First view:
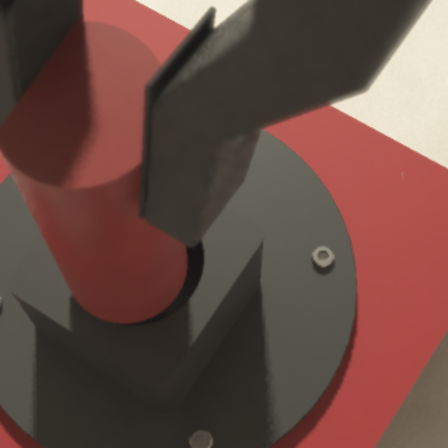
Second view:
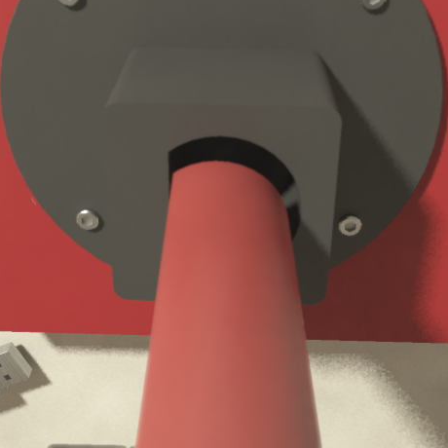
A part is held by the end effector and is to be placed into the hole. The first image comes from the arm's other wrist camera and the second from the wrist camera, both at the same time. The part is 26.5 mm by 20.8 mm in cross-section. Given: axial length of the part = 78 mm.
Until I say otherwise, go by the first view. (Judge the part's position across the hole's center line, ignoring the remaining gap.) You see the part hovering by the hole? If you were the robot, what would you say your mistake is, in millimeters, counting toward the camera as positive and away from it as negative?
+1 mm
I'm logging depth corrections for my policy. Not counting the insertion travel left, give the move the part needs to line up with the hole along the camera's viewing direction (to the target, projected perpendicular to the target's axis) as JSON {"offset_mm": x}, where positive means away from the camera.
{"offset_mm": 1}
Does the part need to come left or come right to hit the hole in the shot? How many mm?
Right, 2 mm
